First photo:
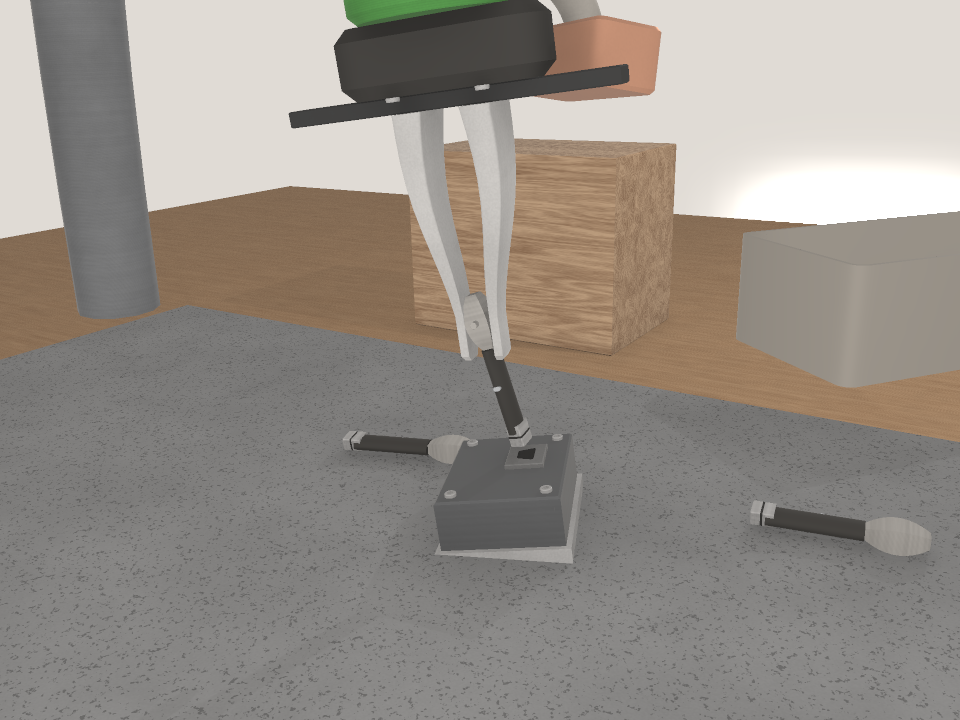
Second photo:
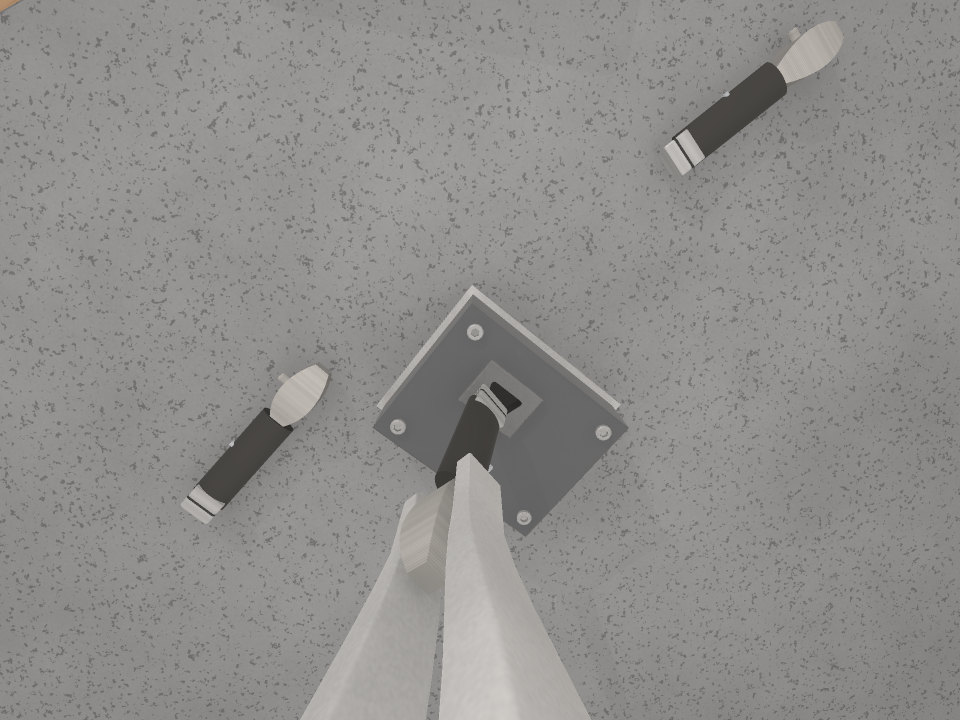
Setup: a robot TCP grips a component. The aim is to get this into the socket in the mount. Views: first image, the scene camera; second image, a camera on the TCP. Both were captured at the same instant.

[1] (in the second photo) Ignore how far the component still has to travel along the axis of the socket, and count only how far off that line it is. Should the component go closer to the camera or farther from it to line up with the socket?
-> Farther
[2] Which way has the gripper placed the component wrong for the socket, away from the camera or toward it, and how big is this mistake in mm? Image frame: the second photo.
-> Toward the camera, 0.9 mm.
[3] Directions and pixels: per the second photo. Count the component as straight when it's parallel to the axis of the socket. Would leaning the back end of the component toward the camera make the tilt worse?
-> No
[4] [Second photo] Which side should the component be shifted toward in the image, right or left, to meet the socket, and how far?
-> Right, 3.7 mm
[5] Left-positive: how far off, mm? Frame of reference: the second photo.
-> 3.7 mm
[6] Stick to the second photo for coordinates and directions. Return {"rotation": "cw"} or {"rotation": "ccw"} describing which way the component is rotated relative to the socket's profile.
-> {"rotation": "cw"}
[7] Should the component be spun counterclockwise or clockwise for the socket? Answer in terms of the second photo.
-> Counterclockwise
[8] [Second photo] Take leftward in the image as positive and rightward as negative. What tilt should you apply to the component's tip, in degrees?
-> 9.9°
